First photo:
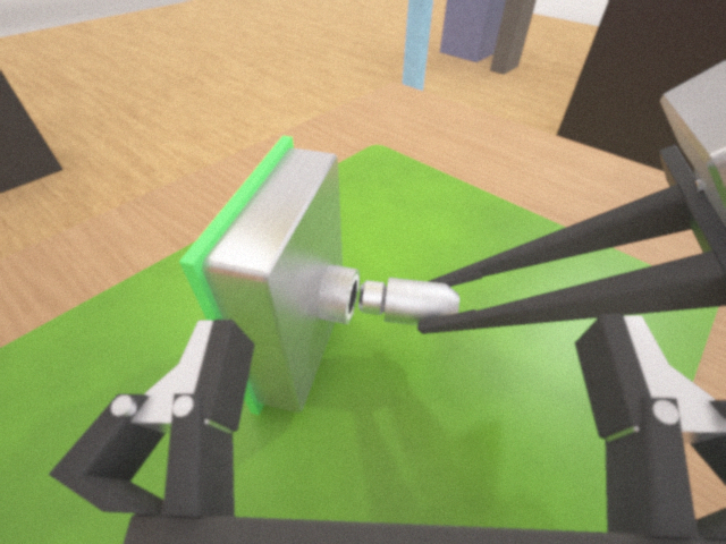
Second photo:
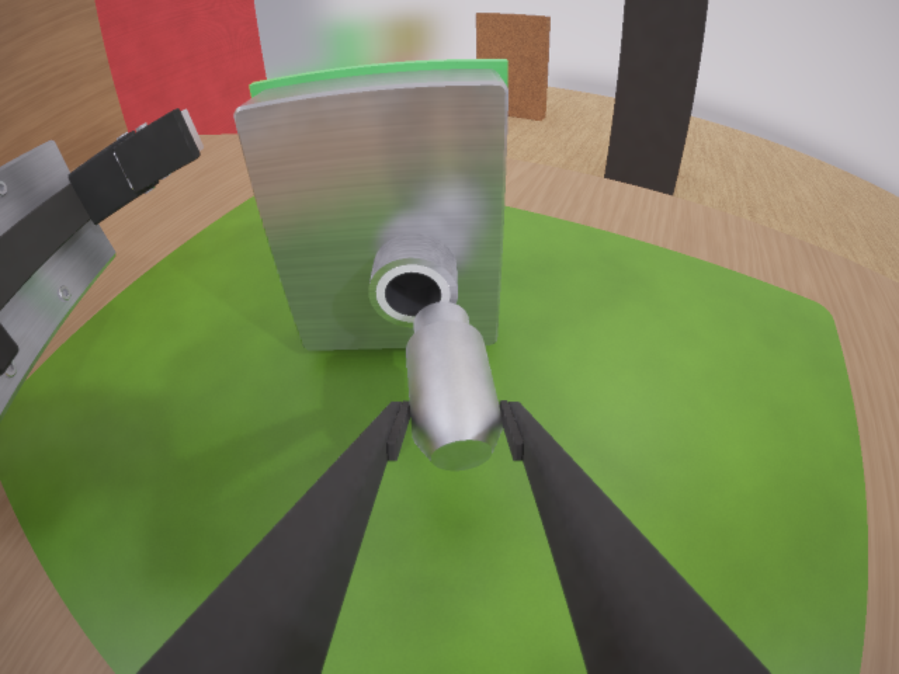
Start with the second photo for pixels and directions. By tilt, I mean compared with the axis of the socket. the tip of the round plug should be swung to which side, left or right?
right

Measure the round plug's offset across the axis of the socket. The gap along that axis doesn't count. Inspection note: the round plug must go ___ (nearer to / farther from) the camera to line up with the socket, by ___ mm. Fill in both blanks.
Nearer to, 7.5 mm

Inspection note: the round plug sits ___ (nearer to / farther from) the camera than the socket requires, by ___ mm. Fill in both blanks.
Farther from, 7.5 mm

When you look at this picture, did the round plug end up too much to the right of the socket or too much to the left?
right

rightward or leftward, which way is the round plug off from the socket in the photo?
rightward
